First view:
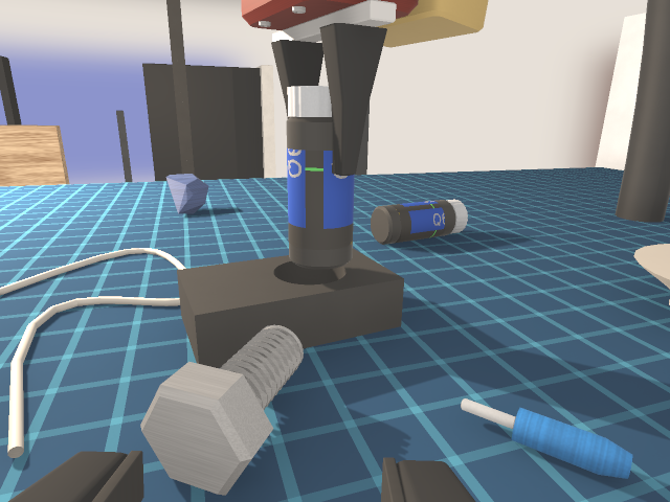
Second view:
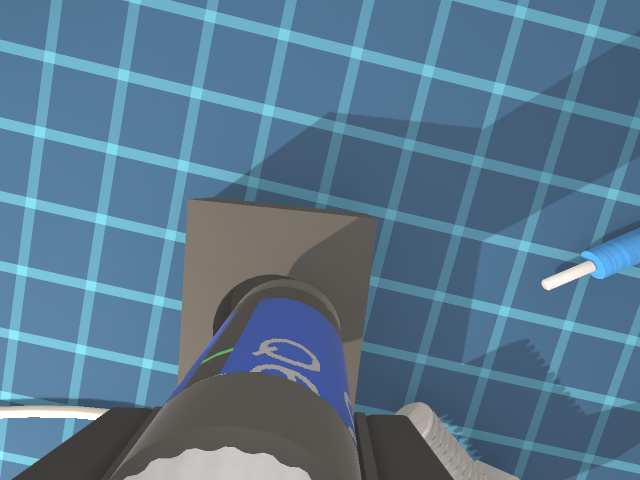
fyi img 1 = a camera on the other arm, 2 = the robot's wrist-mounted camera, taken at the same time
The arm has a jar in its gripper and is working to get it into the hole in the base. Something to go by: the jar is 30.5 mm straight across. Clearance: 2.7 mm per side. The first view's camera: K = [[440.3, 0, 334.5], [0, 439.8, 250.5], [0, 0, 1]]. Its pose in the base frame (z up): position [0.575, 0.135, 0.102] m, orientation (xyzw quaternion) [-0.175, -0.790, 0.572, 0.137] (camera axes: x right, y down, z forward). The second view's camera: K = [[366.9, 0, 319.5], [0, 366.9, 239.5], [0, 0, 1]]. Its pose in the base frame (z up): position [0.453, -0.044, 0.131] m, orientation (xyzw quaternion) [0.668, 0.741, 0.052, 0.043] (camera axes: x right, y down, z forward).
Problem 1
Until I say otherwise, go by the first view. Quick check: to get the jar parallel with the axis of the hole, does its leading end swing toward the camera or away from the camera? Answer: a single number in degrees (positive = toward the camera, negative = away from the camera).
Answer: 0
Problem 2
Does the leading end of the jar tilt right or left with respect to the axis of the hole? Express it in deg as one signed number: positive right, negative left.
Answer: 0
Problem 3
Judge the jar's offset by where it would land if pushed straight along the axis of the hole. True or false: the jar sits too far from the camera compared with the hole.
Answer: False
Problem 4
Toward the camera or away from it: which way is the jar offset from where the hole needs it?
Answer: Toward
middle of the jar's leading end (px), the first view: (320, 260)
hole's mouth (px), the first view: (310, 271)
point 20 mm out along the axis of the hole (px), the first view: (309, 232)
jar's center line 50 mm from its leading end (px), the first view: (320, 155)
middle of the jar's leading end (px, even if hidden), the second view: (286, 330)
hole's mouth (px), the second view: (272, 332)
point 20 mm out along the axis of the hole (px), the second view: (262, 363)
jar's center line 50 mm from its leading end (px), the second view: (253, 458)
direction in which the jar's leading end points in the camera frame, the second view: [0.00, -0.13, 0.99]
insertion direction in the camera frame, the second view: [-0.01, -0.13, 0.99]
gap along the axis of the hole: 7 mm
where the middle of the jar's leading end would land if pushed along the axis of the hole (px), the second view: (287, 321)
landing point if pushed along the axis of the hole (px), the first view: (320, 272)
